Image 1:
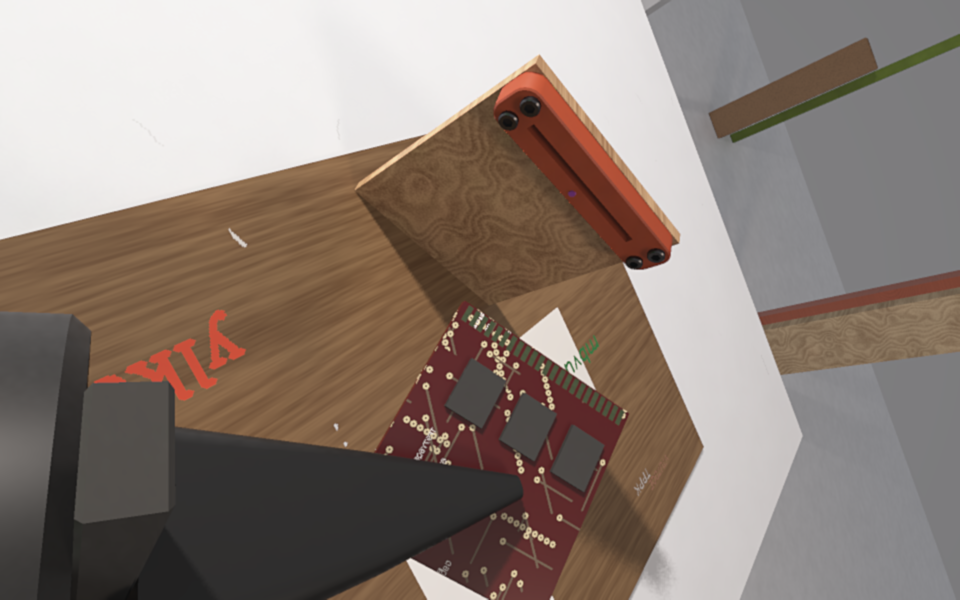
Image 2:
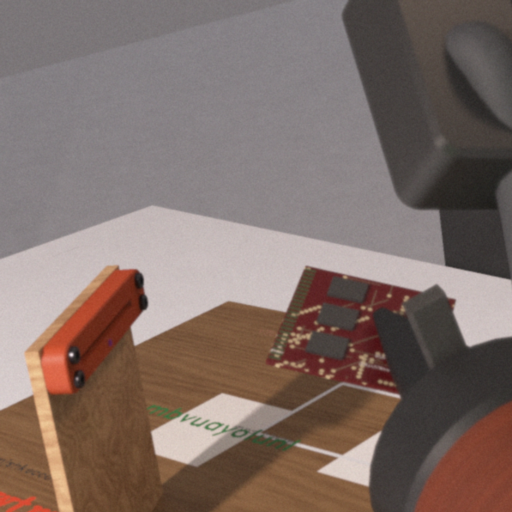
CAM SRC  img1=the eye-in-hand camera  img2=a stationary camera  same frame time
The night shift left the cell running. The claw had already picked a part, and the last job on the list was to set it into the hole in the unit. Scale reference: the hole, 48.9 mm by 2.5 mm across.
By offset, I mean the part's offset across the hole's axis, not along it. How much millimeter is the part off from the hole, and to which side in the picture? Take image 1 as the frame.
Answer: 2.0 mm to the right
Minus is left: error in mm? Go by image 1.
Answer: 2.0 mm
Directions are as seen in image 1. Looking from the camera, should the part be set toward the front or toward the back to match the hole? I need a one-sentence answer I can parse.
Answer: It should be set toward the back.
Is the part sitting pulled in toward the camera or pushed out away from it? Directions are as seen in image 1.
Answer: Pulled in toward the camera, 1.0 mm.
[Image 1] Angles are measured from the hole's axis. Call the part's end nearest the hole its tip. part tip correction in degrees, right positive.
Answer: -12
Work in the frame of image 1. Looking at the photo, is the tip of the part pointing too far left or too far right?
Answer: It's pointing too far right.
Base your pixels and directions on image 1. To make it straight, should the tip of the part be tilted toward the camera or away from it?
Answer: The tip should be tilted 12° away from the camera.
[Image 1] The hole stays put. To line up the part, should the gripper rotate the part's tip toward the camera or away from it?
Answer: Rotate the tip 12° away from the camera.
